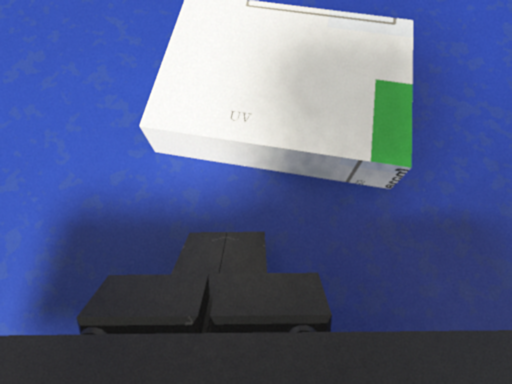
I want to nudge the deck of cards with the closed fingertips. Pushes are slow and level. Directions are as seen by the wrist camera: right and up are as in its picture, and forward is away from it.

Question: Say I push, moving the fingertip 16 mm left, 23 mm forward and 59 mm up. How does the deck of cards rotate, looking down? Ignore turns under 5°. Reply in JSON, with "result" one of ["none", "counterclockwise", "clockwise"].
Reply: {"result": "clockwise"}
